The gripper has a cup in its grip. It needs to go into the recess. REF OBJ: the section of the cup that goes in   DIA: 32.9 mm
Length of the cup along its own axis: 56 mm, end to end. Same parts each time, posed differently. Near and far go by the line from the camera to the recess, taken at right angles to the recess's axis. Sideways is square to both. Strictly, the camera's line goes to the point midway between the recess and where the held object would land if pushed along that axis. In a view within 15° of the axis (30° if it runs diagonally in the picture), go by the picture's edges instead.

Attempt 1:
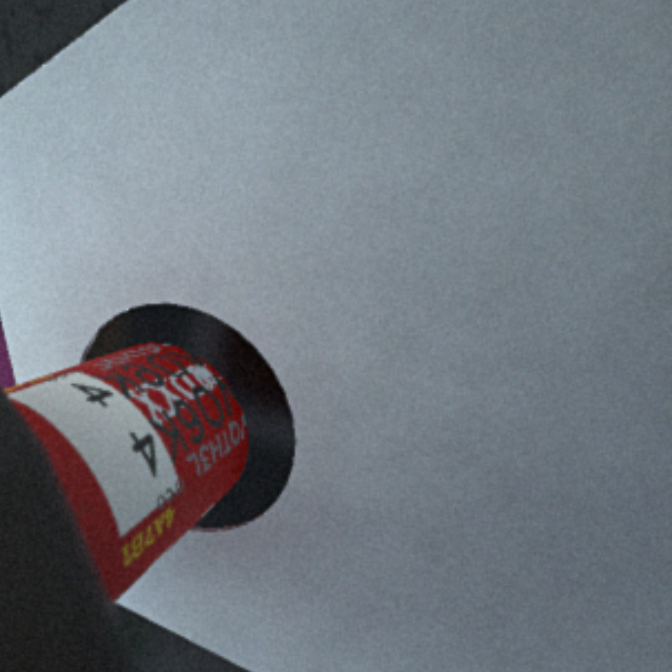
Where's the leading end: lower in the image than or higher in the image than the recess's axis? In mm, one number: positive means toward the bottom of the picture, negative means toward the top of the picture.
0.0

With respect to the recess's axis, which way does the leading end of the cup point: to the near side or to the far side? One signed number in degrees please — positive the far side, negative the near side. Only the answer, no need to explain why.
0

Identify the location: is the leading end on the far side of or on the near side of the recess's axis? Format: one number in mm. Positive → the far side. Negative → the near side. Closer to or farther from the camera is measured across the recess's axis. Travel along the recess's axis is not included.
0.0

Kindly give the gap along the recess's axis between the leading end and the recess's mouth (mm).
0.9

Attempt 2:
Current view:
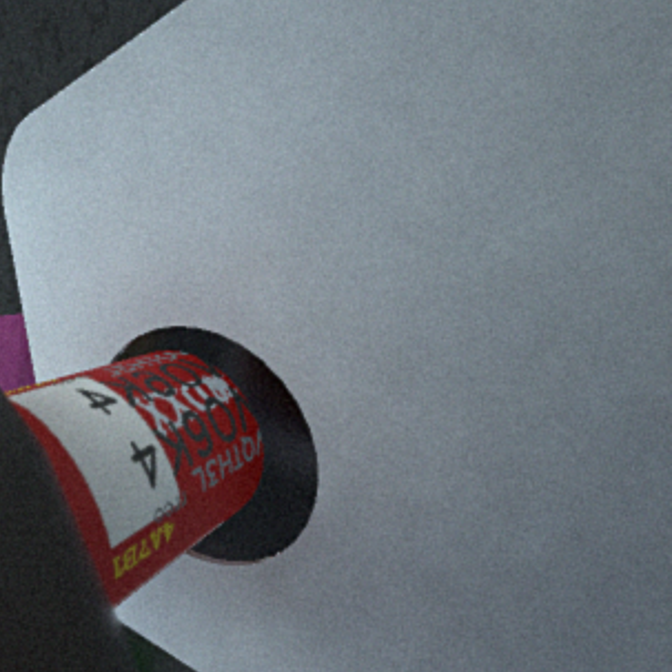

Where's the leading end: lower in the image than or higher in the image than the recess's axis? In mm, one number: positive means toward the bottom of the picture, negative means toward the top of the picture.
-2.8

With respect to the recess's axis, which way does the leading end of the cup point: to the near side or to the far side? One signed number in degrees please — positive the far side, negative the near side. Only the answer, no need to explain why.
0

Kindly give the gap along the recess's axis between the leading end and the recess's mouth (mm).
0.3

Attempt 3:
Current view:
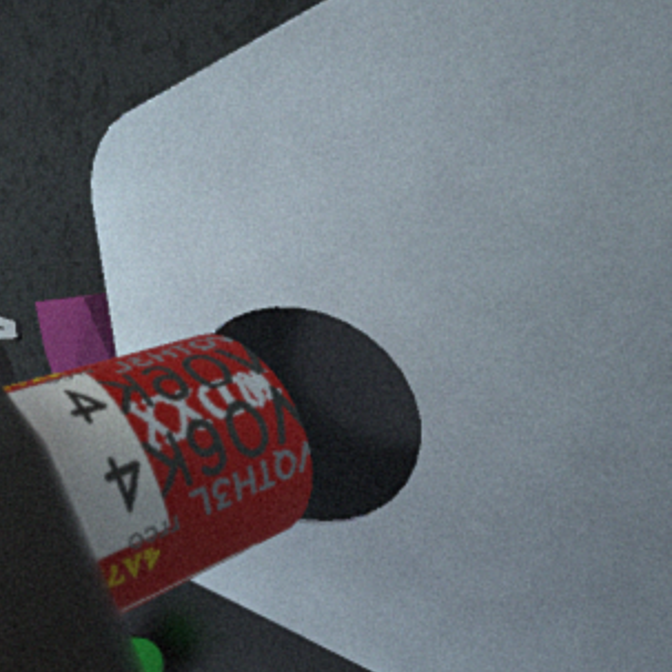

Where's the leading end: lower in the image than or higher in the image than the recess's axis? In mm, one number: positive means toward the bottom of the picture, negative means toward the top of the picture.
-2.4

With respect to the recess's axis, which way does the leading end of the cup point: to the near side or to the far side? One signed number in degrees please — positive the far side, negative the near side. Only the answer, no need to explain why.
-14

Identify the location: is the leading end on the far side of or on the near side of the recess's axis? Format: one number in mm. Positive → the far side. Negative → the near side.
-14.5

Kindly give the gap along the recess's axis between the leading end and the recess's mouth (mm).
28.3

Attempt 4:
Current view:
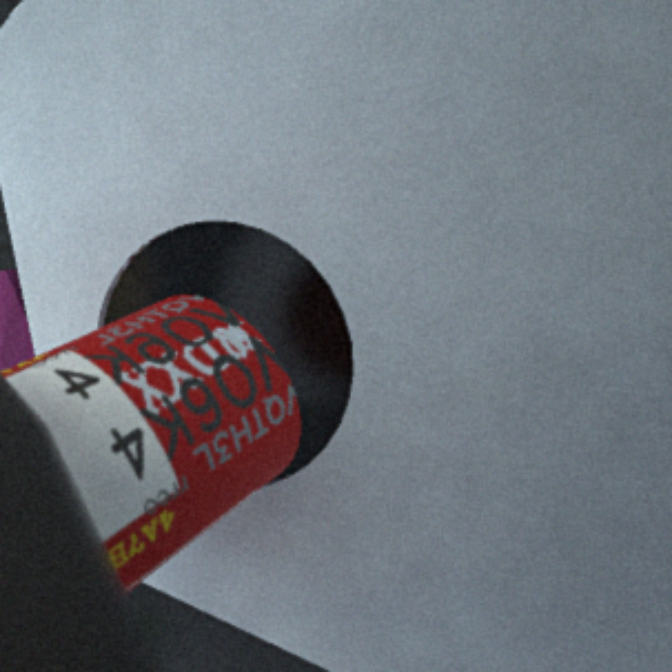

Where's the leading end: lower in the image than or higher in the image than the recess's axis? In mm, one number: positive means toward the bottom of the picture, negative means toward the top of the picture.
+4.3

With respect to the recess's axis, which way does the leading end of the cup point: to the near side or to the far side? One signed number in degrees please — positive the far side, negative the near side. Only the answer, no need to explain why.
-17

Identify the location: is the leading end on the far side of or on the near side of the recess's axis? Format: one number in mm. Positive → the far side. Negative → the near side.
-3.5

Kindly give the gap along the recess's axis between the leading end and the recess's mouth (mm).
5.0

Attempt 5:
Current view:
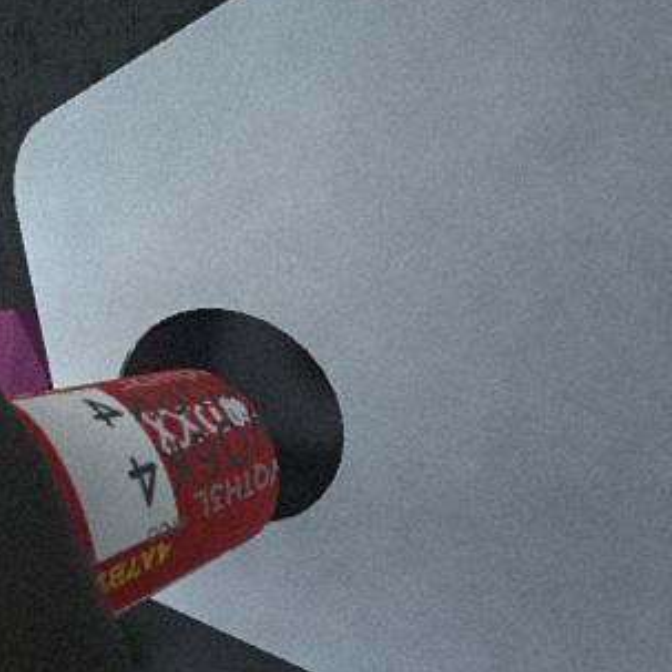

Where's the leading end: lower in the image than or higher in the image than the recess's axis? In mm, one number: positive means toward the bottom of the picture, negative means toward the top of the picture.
+3.7

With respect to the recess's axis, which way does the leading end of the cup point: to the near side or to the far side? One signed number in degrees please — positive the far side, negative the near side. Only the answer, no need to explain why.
-6

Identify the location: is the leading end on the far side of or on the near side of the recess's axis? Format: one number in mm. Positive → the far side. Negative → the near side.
-4.2

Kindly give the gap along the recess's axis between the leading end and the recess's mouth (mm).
14.1

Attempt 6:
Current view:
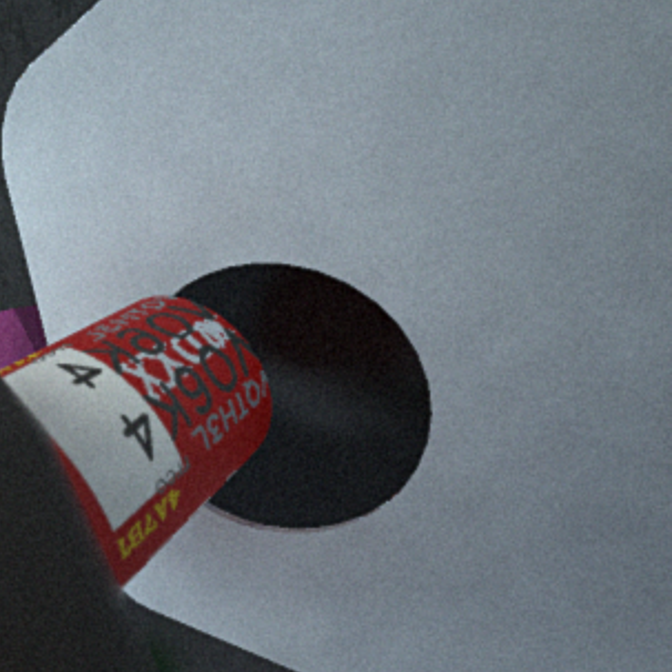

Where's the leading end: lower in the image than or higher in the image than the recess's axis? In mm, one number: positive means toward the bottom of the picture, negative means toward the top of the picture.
-9.6

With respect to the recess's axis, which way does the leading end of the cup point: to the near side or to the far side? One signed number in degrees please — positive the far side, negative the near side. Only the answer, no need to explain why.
-11

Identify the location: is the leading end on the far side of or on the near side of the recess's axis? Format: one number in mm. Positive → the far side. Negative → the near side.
+5.2

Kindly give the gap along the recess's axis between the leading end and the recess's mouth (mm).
3.4

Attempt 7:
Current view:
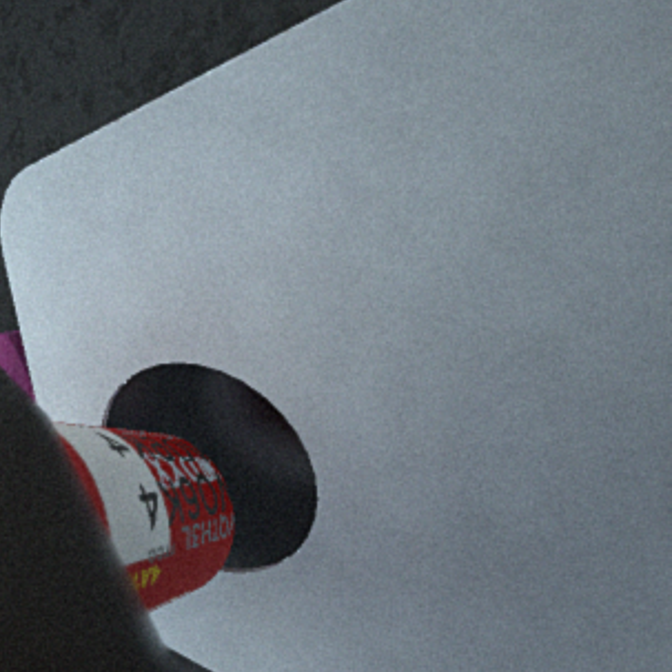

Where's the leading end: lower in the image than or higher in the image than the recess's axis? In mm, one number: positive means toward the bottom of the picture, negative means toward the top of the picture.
+2.6

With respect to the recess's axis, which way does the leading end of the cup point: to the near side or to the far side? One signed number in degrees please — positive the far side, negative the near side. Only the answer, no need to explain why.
+14

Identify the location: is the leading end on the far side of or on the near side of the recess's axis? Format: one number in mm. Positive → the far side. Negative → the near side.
+5.5

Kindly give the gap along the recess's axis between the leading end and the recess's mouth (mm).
9.2

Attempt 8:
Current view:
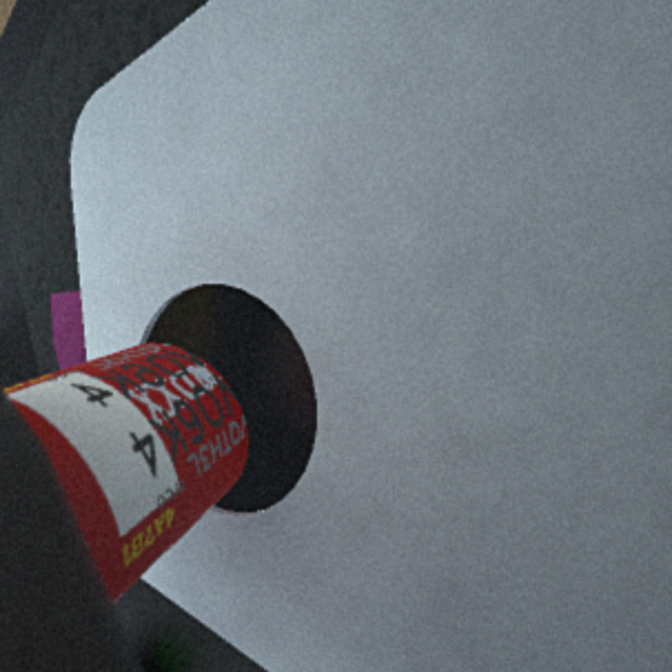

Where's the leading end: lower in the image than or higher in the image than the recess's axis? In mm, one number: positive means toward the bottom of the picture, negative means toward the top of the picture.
+1.8

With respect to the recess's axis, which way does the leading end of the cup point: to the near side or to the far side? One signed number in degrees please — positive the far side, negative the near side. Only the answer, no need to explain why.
+12

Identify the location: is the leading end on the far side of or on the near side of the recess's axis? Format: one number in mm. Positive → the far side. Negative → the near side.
-1.7

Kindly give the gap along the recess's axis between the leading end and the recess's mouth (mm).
12.6
